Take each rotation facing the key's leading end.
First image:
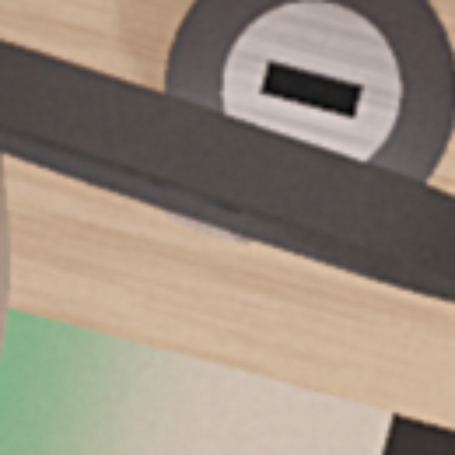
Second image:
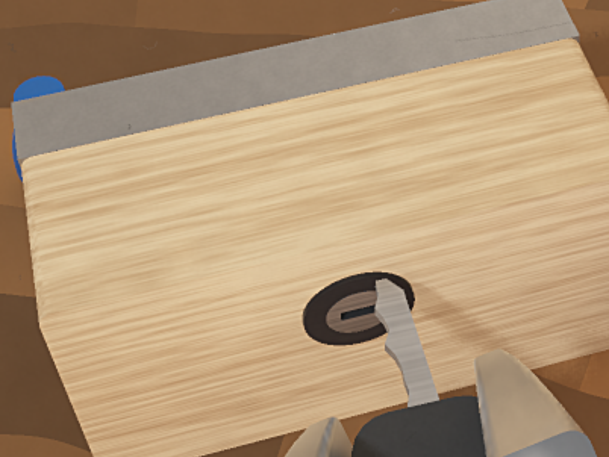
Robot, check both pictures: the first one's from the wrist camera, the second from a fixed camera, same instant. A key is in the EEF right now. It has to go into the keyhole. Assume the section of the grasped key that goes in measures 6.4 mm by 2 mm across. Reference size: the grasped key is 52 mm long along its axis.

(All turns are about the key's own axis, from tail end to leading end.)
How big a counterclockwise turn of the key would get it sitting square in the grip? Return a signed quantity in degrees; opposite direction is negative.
-19

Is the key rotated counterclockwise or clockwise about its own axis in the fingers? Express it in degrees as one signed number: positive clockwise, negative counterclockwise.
-19
